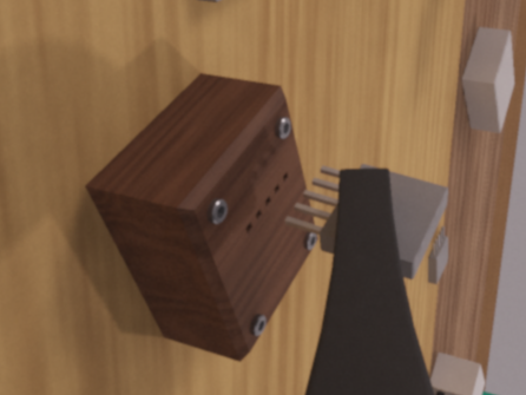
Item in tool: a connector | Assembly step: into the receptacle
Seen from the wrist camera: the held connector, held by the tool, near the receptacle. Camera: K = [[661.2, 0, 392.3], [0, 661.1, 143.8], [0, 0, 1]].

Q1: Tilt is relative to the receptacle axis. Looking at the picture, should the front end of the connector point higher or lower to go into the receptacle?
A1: lower

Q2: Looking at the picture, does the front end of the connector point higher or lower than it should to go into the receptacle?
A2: higher

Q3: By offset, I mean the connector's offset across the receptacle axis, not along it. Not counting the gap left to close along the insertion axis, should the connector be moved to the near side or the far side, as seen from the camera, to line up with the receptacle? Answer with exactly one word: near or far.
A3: far

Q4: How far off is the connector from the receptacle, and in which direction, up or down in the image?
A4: 3 mm up

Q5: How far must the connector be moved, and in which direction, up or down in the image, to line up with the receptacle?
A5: 3 mm down

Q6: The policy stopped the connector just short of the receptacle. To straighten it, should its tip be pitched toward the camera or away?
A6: Its tip should be pitched away from the camera.
